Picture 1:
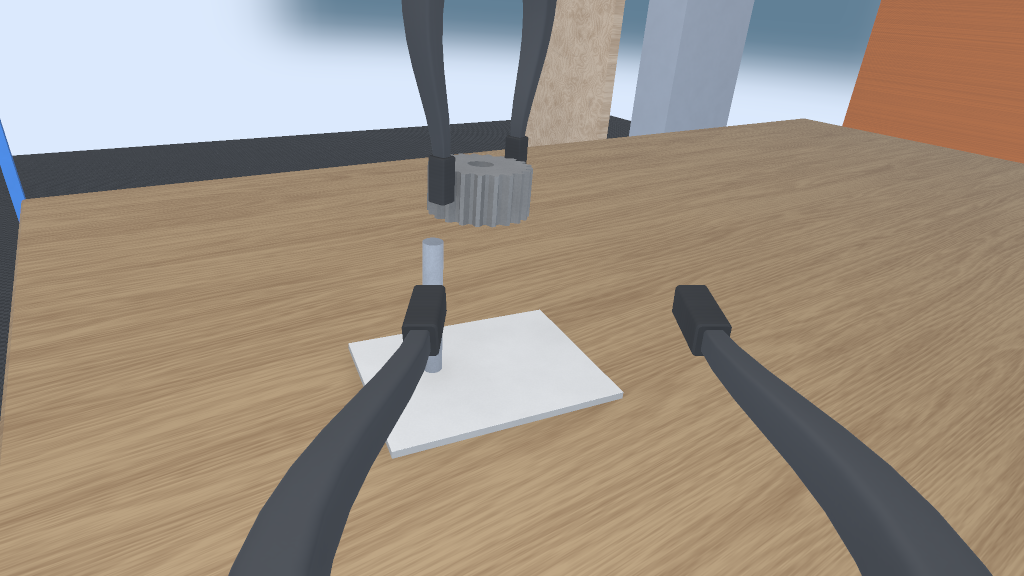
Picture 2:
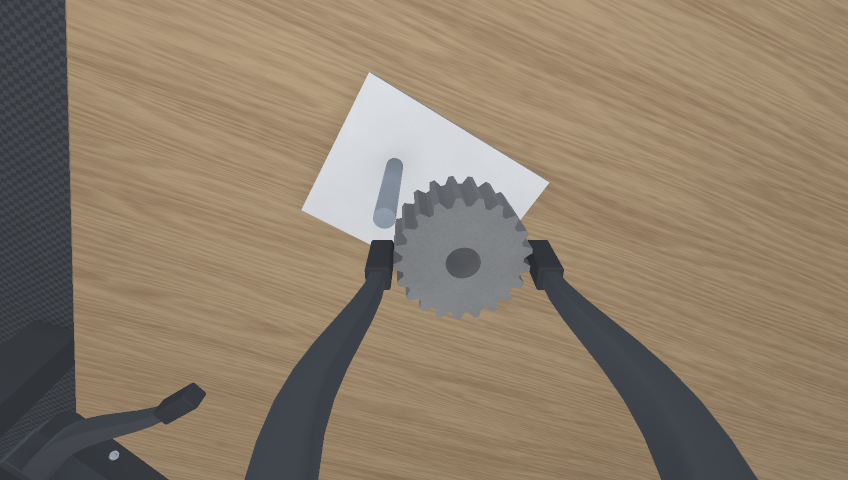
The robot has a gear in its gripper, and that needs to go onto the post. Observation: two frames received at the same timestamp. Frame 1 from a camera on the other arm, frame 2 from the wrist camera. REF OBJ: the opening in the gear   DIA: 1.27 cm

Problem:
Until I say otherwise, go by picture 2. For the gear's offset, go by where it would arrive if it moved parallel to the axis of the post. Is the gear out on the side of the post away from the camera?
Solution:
Yes

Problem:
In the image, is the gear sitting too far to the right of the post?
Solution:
Yes

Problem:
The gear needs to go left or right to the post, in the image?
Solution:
Left

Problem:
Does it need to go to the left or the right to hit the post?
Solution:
left

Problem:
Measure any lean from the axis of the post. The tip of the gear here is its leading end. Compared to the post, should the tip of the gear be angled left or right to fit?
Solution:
Right.

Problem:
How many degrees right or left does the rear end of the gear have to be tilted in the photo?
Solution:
3.0° left.
